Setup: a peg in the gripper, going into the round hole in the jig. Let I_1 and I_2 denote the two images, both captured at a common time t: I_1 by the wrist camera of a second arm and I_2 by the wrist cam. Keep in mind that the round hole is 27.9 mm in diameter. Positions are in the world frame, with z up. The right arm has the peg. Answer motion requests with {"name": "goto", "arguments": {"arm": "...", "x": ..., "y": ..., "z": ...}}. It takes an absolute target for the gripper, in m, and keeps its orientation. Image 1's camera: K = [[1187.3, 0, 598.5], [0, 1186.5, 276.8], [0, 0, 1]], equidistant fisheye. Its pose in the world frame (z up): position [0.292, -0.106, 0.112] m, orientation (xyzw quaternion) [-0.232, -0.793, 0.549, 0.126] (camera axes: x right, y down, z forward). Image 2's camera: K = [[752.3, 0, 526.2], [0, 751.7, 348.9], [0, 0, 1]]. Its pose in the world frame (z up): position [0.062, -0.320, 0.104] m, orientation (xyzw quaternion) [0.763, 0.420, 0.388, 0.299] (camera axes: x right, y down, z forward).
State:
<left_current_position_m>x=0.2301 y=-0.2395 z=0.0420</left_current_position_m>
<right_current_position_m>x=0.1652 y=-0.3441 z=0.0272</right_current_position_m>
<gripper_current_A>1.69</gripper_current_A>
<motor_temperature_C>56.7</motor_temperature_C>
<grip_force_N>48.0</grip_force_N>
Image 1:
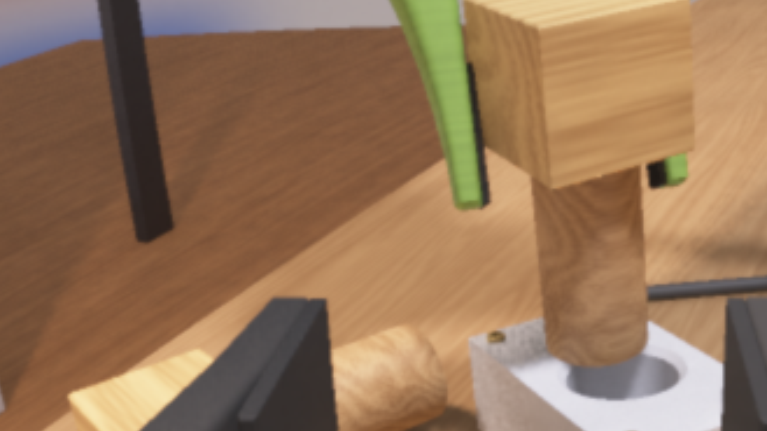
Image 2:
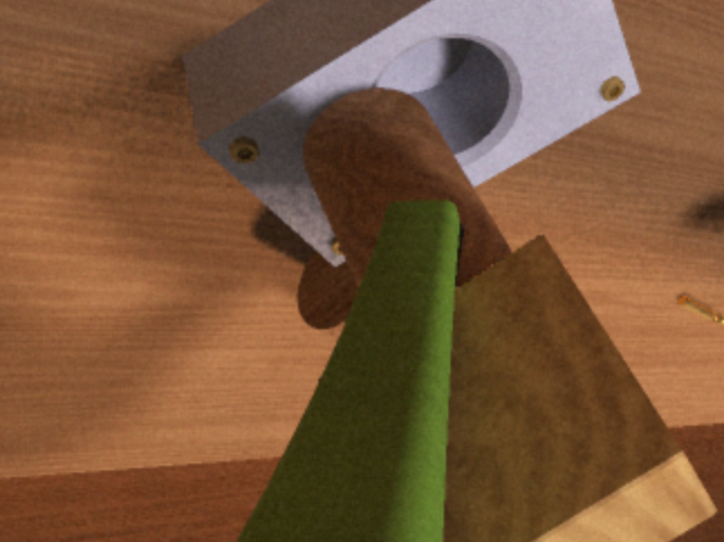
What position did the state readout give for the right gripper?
x=0.1652 y=-0.3441 z=0.0272

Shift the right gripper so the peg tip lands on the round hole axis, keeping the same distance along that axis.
{"name": "goto", "arguments": {"arm": "right", "x": 0.1679, "y": -0.3278, "z": 0.0272}}
